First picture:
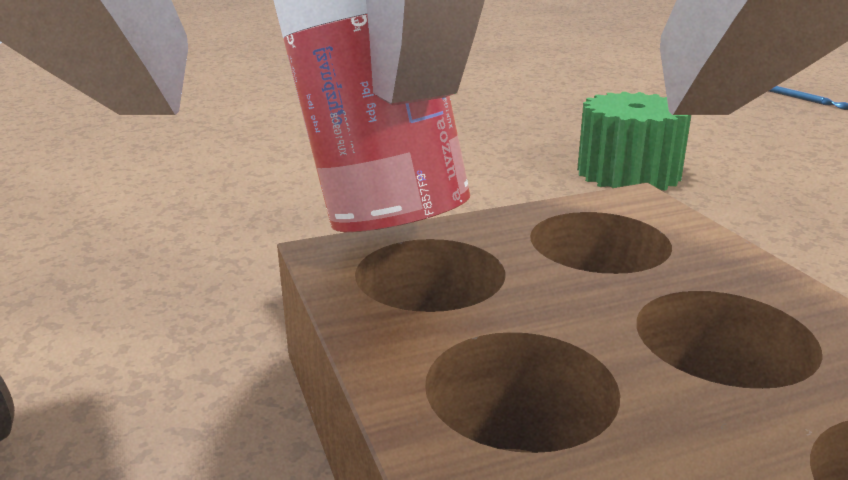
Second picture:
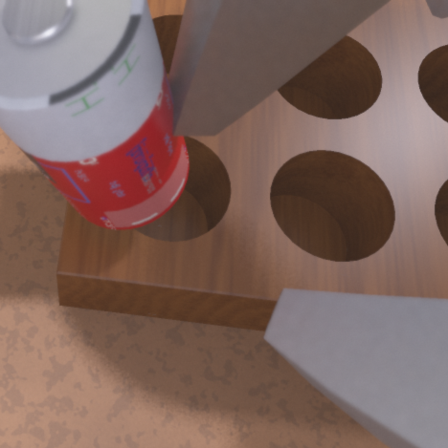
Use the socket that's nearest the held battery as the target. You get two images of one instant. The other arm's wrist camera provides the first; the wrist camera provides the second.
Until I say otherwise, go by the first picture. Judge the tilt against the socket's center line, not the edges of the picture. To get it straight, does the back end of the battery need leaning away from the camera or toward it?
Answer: Toward the camera

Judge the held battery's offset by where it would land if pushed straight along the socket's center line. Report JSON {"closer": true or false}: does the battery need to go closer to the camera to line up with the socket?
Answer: {"closer": true}

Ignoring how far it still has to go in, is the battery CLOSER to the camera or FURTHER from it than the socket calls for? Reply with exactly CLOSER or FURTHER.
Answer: FURTHER

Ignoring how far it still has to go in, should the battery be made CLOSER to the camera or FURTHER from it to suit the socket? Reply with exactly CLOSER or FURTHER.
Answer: CLOSER

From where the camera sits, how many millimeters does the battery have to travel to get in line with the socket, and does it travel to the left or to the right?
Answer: 5.1 mm, to the right

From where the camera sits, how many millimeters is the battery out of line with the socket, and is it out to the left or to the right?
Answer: 5.1 mm, to the left

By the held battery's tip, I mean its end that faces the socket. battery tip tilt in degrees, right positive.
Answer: 11.8

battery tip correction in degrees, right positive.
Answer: -11.8

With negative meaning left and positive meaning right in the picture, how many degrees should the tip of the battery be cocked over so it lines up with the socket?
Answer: -11.8°
